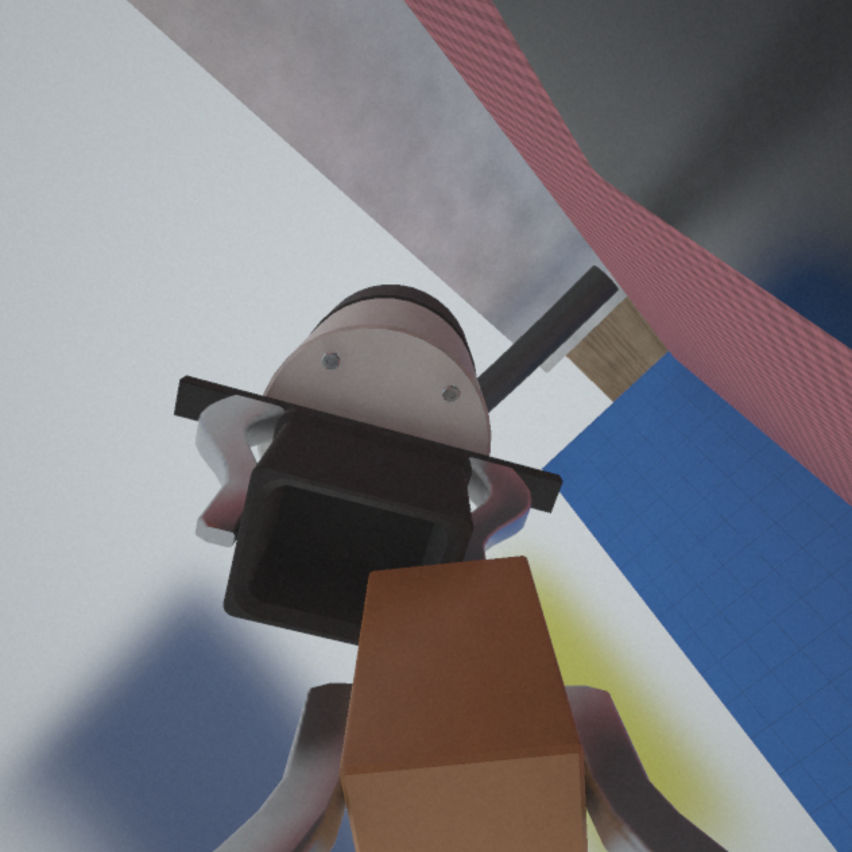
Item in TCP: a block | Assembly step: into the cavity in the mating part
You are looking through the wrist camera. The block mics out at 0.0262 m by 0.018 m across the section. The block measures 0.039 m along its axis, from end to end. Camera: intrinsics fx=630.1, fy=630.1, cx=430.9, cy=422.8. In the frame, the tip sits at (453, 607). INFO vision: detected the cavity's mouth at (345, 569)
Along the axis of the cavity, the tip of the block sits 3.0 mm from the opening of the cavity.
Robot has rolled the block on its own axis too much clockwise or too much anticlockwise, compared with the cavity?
anticlockwise
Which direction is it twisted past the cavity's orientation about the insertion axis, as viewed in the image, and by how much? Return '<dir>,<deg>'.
counterclockwise,23
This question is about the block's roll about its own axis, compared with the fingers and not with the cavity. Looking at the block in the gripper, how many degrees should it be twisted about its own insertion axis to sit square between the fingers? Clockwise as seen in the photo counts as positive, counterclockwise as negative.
8°
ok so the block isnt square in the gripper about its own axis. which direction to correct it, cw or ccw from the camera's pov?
cw
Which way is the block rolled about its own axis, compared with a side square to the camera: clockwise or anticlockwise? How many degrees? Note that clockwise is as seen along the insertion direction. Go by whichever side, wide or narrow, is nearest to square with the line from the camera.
Anticlockwise, 2°
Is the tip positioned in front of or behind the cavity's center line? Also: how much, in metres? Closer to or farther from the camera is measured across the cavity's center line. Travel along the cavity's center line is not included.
Behind, 0.004 m
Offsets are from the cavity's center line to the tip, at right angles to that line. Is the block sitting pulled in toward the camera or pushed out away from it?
Pushed out away from the camera, 4 mm.
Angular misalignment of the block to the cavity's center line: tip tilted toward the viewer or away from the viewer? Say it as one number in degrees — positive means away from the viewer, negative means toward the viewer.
-1
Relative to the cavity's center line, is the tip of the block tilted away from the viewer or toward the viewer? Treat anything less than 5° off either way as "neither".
neither
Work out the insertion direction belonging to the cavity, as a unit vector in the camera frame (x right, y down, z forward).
[-0.01, -0.31, 0.95]
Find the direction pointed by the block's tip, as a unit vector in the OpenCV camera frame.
[-0.01, -0.32, 0.95]
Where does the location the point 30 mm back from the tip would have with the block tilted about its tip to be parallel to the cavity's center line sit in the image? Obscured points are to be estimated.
(463, 749)
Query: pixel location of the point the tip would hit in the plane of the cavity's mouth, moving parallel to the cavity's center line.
(452, 597)
